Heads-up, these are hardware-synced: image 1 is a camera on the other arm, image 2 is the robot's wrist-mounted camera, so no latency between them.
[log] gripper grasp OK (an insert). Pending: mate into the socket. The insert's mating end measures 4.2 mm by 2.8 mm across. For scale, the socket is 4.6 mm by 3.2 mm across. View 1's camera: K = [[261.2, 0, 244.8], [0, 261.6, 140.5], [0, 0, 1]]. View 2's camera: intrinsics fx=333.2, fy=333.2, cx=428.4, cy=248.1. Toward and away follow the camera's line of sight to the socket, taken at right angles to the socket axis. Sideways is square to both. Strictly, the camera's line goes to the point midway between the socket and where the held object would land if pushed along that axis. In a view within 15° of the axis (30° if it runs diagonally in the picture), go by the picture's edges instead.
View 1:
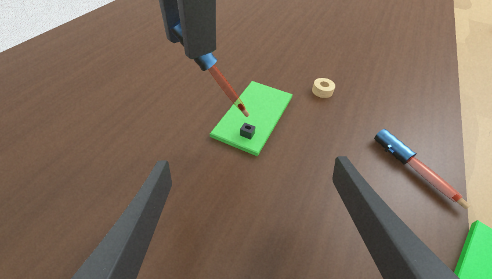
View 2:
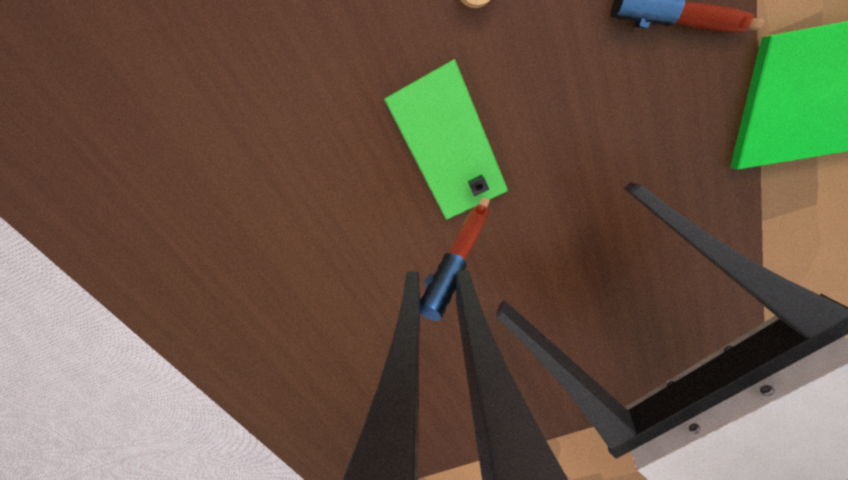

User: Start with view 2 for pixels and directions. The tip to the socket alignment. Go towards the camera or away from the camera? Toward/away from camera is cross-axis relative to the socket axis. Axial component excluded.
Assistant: towards
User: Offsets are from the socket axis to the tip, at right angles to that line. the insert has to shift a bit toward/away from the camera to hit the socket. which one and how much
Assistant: toward, 2.7 mm
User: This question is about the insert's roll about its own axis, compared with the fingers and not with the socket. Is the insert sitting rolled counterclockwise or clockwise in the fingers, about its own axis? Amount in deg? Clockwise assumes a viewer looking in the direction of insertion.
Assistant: Unclear from this view: probably between 12° clockwise and 19° counterclockwise. I'd look again from closer, or from another side.
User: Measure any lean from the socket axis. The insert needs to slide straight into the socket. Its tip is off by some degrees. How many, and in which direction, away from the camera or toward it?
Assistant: 8 degrees, toward the camera.
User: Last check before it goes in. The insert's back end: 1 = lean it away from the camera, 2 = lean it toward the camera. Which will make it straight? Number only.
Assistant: 2
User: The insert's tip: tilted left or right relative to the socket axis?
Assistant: right
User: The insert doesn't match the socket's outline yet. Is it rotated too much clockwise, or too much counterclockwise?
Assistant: It's rotated too much clockwise.
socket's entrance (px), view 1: (247,127)
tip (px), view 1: (247,115)
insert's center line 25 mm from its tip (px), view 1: (225,86)
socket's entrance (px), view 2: (479,187)
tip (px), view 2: (485,200)
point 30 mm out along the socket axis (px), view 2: (489,206)
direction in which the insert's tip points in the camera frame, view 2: [0.41, -0.71, 0.56]
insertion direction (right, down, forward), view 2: [-0.02, -0.45, 0.89]
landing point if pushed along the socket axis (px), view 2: (481,191)
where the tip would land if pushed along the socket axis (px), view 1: (246,129)
